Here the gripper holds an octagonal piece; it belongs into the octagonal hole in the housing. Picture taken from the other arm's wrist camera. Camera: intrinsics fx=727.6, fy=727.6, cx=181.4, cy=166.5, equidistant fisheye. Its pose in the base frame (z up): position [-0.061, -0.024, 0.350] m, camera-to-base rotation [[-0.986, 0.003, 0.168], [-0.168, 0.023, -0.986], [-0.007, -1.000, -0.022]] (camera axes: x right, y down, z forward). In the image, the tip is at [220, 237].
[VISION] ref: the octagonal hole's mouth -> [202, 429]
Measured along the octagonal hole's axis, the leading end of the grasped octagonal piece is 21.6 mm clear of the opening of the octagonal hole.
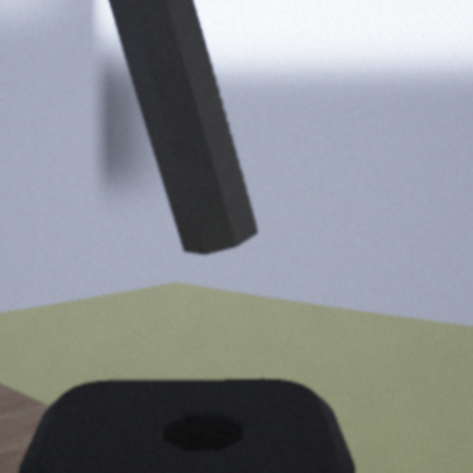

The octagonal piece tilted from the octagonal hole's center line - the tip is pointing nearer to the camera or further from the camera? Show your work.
If it were straight, the octagonal piece would be seen about 78° from end-on
It's seen about 70° from end-on
Its tail end leans 78 - 70 = 8° nearer to the camera, so its tip points further from the camera
So: Further

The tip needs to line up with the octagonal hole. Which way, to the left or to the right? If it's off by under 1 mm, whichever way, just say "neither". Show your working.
Tip at [220, 237], octagonal hole at [202, 429]
Gap along the axis ≈ 21.6 mm
Pushed straight in, it lands at [221, 419]
Its miss has a component of 18.8 px to the right
Scale that way ≈ 8.85 px/mm
Offset = 18.8 / 8.85 = 2.1 mm
So: Left

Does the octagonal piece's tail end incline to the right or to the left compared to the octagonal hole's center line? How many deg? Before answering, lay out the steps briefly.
Tip at [220, 237]
20 mm back along its center line: [168, 56]
If it were straight, that would be at [218, 48]
The difference has a component of 49.6 px to the left
At about 9.77 px/mm, that's 49.6 / 9.77 = 5.1 mm
Its tail end leans asin(5.1 / 20) = 15° that way, so its tip points to the right
So: Left, 15 degrees

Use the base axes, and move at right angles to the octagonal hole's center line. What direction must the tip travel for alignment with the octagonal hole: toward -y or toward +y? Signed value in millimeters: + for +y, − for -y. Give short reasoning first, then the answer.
Move to the right ≈ -2.1 mm, along [-0.99, -0.13, 0.01]
Move further from the camera ≈ -2.6 mm, along [0.13, -0.99, 0.10]
y: -2.1 × -0.13 + -2.6 × -0.99 = 2.8 mm
So: +2.8

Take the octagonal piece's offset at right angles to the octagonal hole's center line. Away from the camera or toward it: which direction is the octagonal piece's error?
Away from the camera.

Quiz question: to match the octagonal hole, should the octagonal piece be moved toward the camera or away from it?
Toward it

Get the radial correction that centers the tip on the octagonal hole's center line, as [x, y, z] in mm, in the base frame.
[1.8, 2.9, -0.3]

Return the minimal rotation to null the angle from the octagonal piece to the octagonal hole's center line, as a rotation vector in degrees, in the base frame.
[10, -13, 1]

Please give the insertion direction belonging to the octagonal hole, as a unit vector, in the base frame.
[0.01, -0.10, -1.00]

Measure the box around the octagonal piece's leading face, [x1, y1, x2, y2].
[183, 220, 257, 254]

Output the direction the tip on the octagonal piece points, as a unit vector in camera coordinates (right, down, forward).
[0.28, 0.93, 0.24]
